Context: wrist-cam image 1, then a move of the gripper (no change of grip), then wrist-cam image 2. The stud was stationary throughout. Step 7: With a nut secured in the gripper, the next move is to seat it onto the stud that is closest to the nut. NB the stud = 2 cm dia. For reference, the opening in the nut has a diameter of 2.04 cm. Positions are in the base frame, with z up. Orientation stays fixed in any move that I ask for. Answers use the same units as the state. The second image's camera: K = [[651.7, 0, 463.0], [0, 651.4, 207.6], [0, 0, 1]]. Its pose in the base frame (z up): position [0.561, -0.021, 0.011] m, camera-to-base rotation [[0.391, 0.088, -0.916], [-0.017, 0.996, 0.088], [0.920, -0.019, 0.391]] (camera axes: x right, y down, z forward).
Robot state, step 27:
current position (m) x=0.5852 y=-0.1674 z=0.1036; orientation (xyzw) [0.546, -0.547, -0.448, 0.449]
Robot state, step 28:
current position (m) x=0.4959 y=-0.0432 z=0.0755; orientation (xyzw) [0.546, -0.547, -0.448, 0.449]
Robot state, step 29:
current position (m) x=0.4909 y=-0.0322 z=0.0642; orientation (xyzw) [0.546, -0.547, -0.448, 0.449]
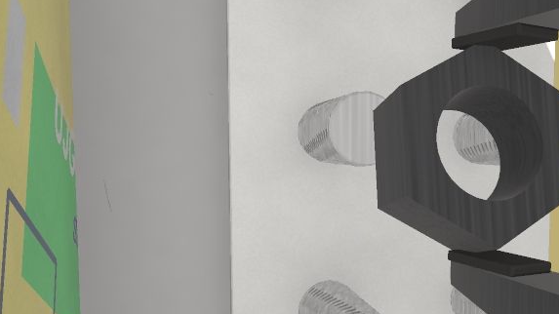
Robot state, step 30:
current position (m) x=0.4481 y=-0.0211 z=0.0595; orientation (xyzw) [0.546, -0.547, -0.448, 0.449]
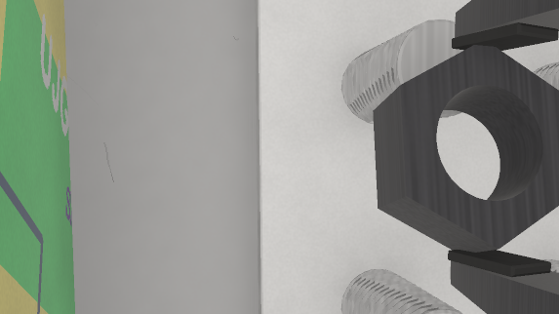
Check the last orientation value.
[0.546, -0.547, -0.448, 0.449]
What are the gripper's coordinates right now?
x=0.4481 y=-0.0211 z=0.0595
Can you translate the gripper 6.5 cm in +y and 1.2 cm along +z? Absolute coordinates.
x=0.4481 y=0.0439 z=0.0715
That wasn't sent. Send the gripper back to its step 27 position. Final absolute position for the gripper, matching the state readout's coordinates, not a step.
x=0.5852 y=-0.1674 z=0.1036
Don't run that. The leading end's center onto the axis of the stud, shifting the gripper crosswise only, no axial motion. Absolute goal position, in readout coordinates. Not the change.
x=0.4481 y=-0.0394 z=0.0588
